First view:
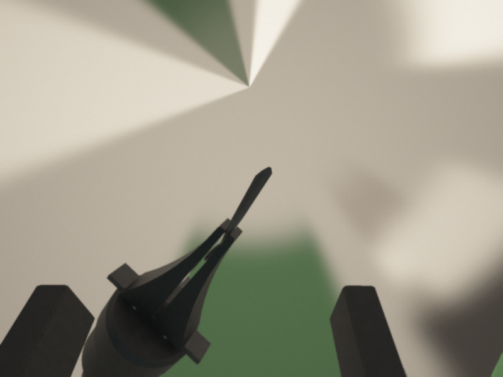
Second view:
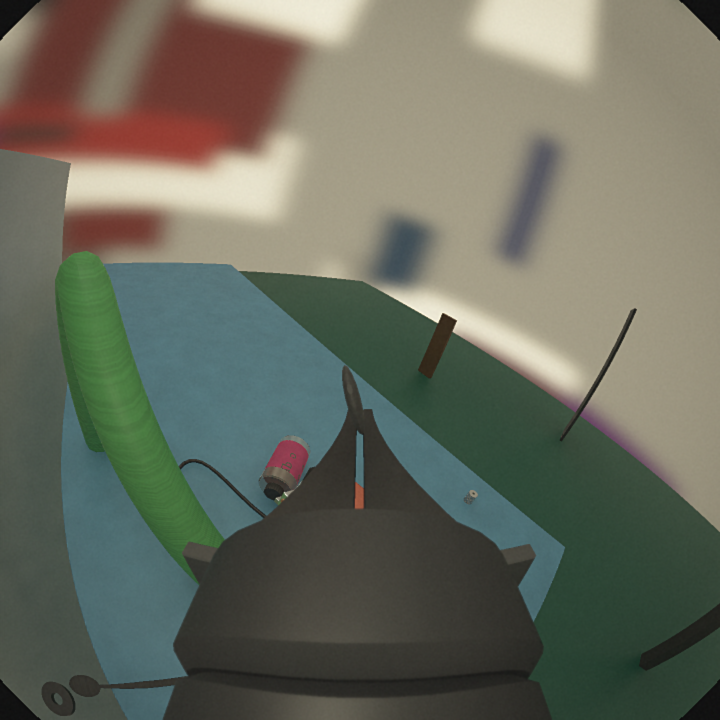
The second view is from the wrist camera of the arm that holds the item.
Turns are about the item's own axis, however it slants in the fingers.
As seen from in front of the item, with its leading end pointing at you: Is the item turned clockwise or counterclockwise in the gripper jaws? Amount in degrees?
14 degrees clockwise

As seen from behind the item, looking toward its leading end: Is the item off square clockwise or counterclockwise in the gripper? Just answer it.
Counterclockwise

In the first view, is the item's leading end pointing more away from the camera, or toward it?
Toward

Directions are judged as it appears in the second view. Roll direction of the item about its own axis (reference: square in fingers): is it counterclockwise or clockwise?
Counterclockwise
